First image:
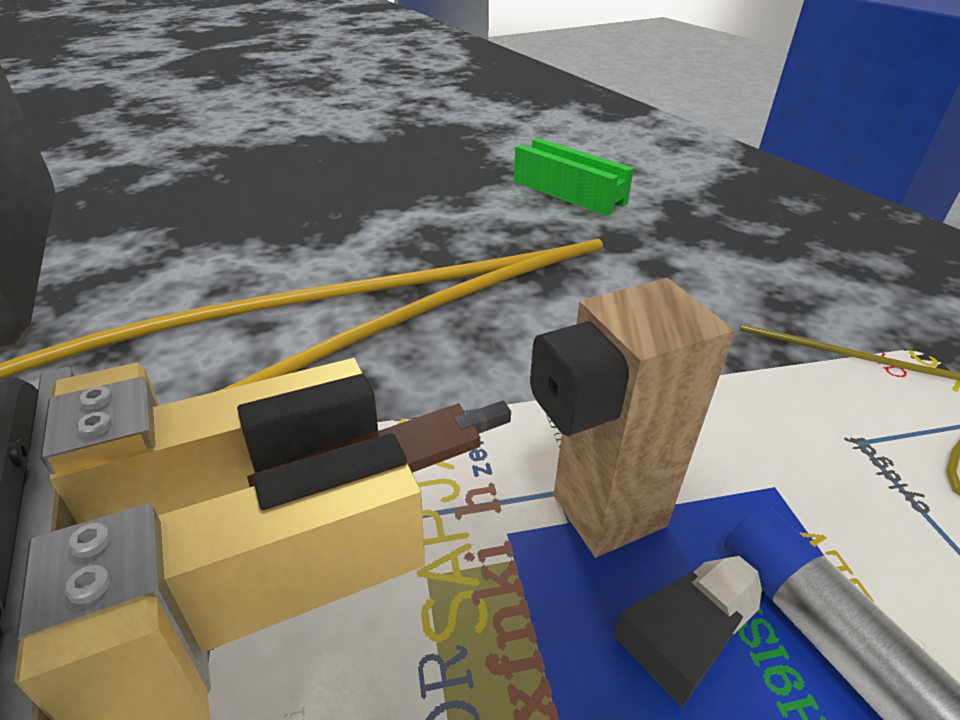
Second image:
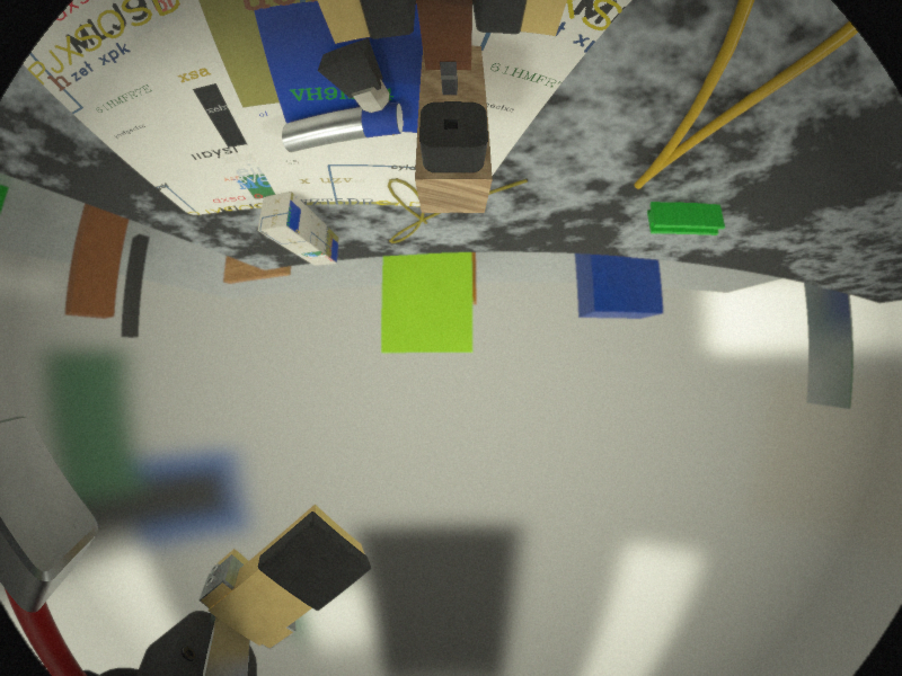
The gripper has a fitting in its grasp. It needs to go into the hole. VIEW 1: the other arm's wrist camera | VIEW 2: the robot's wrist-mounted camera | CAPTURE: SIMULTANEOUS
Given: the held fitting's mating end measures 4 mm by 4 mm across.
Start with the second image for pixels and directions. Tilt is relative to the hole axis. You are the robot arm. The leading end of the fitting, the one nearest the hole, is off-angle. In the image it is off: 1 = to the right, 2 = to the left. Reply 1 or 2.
1
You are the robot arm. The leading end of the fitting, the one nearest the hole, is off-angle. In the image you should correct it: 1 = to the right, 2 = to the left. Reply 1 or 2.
2
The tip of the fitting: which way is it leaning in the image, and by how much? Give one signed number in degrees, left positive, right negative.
-2°
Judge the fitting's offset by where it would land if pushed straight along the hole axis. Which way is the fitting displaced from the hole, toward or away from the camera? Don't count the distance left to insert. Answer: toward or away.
away
